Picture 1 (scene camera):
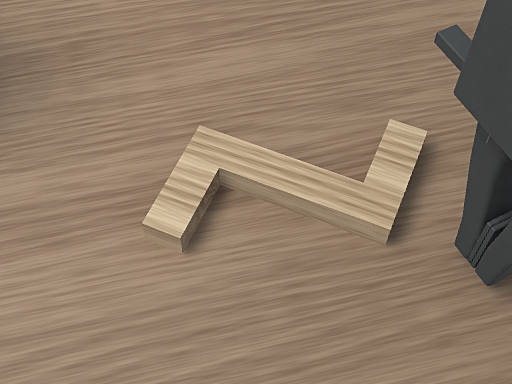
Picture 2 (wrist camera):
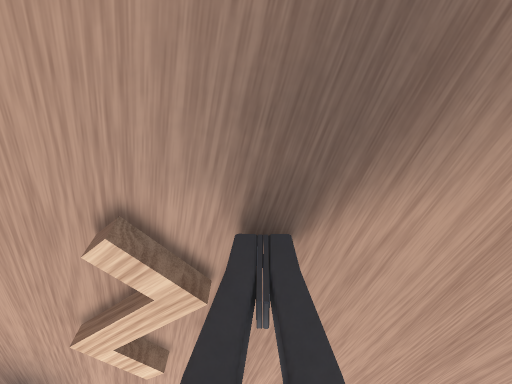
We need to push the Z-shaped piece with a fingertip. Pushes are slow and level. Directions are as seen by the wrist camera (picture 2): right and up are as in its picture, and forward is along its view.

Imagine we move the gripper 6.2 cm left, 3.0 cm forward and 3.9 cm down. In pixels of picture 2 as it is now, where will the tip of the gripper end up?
(146, 308)

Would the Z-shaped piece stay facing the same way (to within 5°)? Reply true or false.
true
